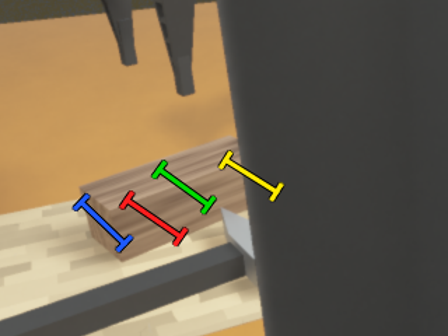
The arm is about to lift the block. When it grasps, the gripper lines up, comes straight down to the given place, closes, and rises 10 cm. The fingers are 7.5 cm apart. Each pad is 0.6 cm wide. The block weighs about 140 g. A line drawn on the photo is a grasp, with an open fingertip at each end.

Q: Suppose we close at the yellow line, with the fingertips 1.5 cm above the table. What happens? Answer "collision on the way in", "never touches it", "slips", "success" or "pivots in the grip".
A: success
